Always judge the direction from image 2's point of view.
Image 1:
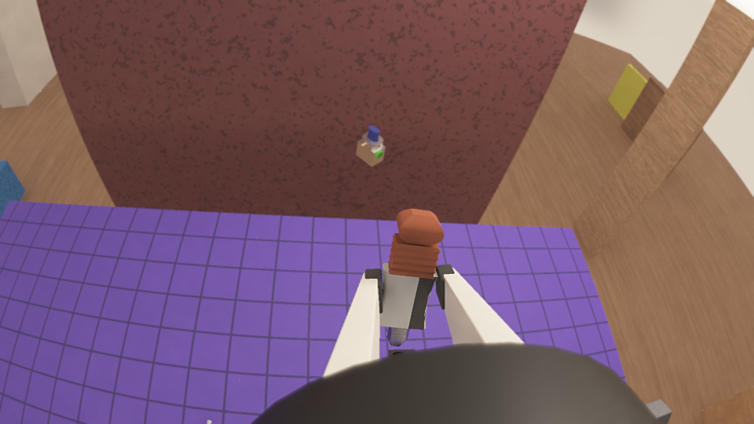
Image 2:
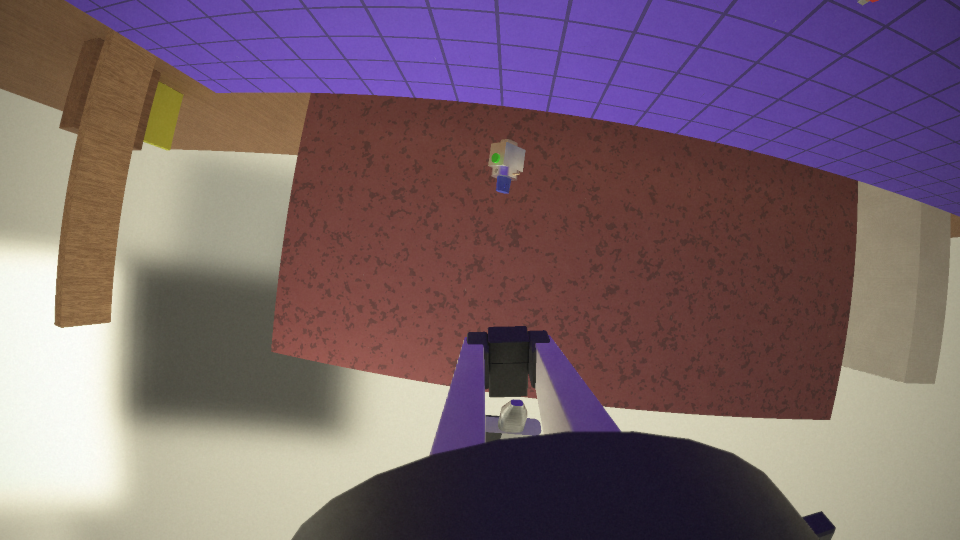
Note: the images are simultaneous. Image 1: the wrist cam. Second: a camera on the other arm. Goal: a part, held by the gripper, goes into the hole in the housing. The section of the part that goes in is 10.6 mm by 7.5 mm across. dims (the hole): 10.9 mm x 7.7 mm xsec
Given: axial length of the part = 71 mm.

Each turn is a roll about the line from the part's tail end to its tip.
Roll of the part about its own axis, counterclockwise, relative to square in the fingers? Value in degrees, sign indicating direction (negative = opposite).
-1.2
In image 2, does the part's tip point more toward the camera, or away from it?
Toward
